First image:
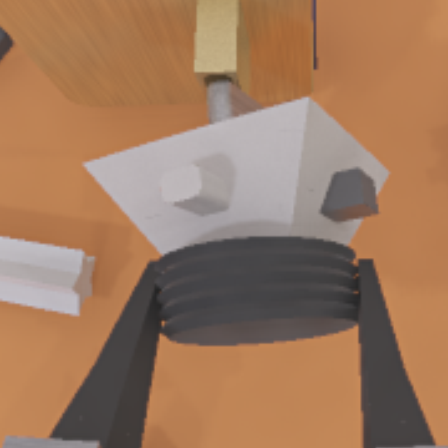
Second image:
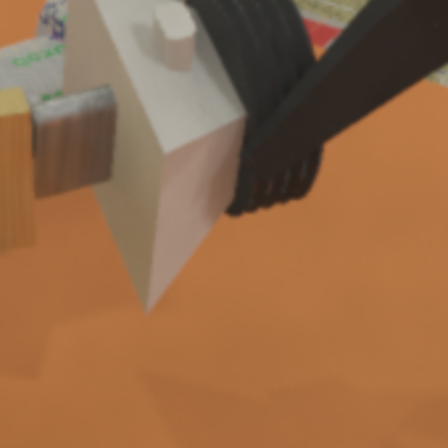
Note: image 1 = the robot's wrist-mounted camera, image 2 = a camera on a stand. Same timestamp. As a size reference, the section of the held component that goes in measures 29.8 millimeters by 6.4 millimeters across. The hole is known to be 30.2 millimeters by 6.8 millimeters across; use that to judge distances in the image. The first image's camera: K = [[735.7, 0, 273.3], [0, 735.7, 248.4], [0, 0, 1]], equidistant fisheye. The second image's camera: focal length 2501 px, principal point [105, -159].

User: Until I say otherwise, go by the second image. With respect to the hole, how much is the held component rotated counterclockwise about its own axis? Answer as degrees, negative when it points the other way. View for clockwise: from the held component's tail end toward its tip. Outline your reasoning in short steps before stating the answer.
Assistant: Across its tip, its midline runs from [26, 142] to [35, 165]
Matched to the hole, that would run from [26, 146] to [35, 161]
So it's rolled about 21° counterclockwise
So: 21
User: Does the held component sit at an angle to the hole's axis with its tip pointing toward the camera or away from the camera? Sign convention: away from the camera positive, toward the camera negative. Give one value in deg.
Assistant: -4
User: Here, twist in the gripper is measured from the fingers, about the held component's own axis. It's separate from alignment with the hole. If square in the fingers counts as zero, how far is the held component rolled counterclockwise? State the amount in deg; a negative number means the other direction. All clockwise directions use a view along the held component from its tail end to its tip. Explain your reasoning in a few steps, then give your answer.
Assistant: Across its tip, its midline runs from [26, 142] to [35, 165]
Square in the fingers, that would run from [26, 146] to [35, 161]
So it's rolled about 21° counterclockwise
So: 21
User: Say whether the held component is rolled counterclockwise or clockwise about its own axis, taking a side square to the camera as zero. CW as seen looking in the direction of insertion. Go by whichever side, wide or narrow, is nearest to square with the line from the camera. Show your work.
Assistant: Across its tip, its midline runs from [26, 142] to [35, 165]
Square to the camera, that would run from [27, 139] to [34, 168]
So it's rolled about 34° clockwise
So: Clockwise
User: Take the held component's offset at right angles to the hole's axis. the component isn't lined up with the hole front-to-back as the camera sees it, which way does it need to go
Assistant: forward, toward the camera
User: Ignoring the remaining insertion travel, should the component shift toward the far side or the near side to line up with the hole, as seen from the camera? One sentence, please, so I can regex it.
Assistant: It should shift toward the near side.
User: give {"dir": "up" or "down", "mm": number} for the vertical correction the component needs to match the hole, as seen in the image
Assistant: {"dir": "down", "mm": 2.6}
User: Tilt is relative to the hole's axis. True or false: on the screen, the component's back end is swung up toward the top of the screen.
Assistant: True
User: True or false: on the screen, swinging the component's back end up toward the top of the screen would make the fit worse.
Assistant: True
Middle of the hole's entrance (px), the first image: [223, 97]
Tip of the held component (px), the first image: [241, 102]
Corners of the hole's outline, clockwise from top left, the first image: [201, 75], [230, 74], [243, 116], [218, 117]
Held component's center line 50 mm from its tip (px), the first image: [262, 302]
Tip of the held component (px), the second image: [30, 154]
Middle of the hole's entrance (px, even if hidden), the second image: [28, 167]
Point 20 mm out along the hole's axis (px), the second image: [123, 153]
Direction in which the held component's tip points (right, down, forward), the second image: [-0.94, 0.22, -0.27]
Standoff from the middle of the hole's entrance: 1.4 mm
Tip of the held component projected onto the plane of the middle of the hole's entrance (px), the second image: [24, 154]
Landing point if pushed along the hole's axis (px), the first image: [241, 96]
